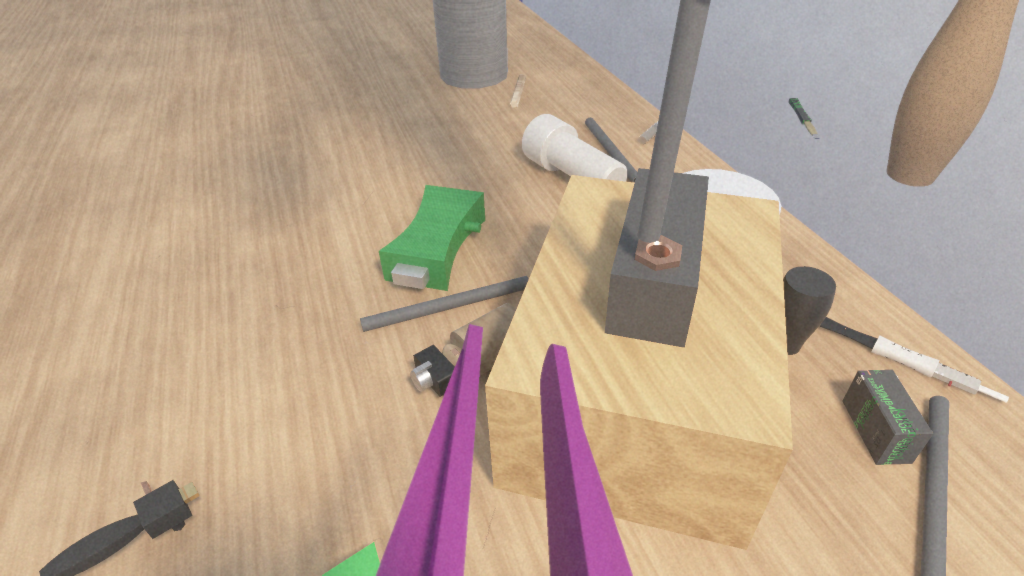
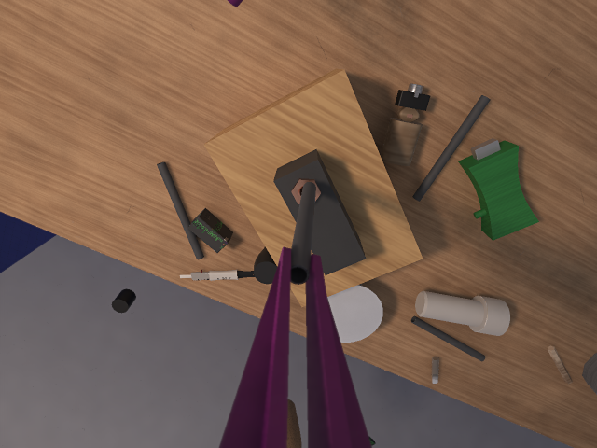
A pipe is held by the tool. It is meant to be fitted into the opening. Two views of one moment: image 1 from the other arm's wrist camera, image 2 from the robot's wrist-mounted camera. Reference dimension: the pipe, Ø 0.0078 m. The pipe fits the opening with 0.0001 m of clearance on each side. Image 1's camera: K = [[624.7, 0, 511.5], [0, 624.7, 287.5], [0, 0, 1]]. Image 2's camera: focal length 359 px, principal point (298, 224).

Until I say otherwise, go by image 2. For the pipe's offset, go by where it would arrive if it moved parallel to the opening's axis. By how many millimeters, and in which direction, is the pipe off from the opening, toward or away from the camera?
6 mm toward the camera
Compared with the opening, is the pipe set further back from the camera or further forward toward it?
Further forward
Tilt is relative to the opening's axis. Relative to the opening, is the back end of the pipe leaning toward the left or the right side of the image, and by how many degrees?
Toward the left side, 3 degrees
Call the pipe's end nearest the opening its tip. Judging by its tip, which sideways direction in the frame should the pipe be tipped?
Left
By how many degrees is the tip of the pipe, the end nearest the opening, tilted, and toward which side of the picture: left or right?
3° to the right
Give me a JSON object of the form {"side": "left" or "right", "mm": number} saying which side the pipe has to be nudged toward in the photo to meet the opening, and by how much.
{"side": "left", "mm": 2}
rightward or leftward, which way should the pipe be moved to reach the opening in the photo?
leftward
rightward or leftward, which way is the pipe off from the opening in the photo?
rightward
